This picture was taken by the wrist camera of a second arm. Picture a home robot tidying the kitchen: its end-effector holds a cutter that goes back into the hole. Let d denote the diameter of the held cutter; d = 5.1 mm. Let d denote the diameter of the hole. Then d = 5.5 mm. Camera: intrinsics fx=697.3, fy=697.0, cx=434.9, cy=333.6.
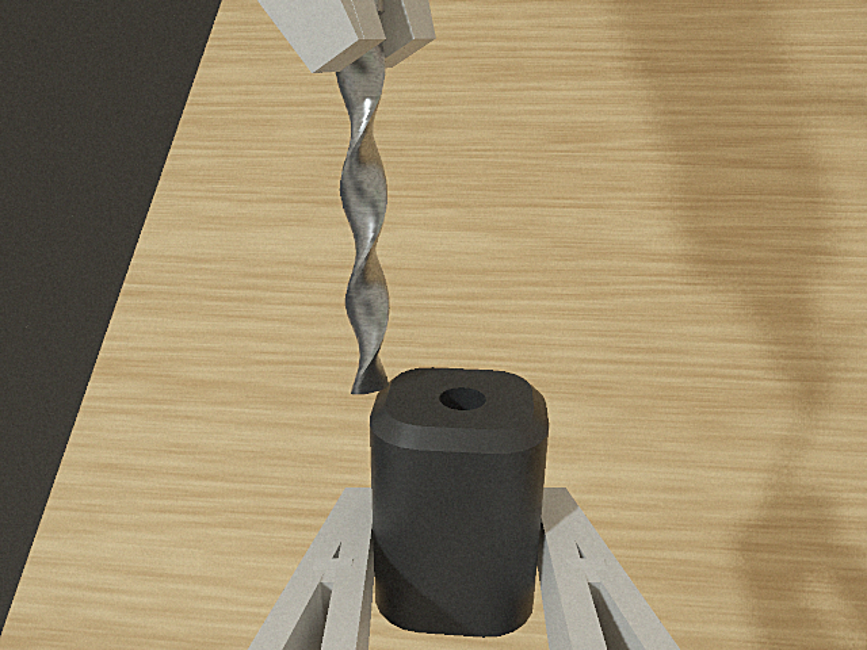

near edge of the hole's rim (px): [464, 410]
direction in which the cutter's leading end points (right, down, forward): [-0.01, 0.92, 0.40]
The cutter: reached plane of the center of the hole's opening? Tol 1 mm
yes
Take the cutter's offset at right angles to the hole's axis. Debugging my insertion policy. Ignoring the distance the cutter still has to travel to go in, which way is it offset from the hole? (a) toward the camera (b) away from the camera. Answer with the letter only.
b
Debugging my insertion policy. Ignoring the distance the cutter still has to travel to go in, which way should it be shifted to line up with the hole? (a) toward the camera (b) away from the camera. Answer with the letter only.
a
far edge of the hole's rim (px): [461, 387]
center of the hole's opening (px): [462, 398]
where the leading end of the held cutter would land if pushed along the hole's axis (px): [370, 389]
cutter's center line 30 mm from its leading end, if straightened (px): [362, 131]
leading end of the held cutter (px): [370, 388]
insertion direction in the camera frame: [-0.01, 0.92, 0.40]
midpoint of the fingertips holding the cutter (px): [377, 54]
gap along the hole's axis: 0.000 m
